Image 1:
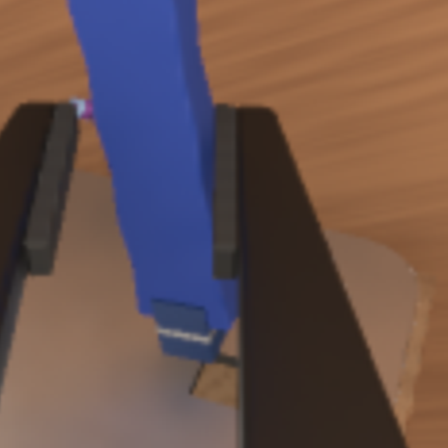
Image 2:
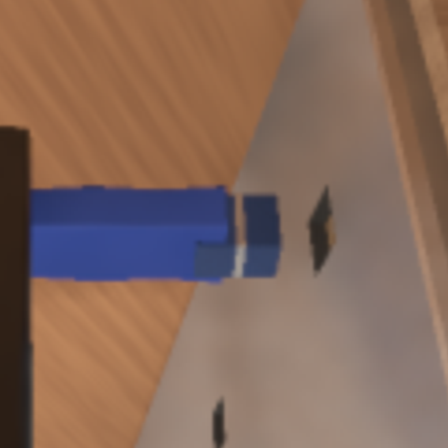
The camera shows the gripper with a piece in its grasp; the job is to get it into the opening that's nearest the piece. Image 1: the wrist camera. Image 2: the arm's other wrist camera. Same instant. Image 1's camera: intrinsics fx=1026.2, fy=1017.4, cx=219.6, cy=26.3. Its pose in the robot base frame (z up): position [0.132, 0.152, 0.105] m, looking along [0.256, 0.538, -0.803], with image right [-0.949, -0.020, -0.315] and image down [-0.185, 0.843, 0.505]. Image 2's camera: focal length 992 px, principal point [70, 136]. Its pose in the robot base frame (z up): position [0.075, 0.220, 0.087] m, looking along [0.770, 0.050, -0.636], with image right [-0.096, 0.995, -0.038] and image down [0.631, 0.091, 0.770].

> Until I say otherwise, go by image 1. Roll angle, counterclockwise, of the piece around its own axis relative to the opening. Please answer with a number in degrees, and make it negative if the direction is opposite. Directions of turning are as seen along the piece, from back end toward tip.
-2

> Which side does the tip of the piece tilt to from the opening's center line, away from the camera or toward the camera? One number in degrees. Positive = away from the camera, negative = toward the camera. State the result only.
-4

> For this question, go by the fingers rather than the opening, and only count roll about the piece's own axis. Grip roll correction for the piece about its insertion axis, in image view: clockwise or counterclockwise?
counterclockwise

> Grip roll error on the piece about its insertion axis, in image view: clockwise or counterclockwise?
clockwise

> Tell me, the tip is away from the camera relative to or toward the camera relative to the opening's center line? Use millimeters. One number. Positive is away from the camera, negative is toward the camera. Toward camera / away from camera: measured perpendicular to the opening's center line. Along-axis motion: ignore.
3

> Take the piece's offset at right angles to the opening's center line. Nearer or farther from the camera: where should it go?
nearer

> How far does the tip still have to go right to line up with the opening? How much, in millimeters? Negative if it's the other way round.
3
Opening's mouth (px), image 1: [225, 379]
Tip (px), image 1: [198, 339]
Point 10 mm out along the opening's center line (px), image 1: [227, 320]
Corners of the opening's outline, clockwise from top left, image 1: [207, 349], [262, 364], [245, 411], [187, 394]
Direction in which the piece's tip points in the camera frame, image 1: [0.13, 0.87, 0.48]
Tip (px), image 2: [276, 236]
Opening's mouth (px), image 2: [321, 231]
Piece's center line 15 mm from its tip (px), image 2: [131, 235]
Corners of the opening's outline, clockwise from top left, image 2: [327, 183], [336, 241], [315, 278], [307, 222]
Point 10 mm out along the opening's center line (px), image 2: [222, 222]
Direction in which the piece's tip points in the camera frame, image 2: [1.00, 0.00, -0.08]
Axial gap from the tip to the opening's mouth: 3 mm
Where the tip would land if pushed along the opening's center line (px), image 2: [308, 238]
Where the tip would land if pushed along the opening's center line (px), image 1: [198, 358]

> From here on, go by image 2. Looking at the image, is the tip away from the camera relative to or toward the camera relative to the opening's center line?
Away
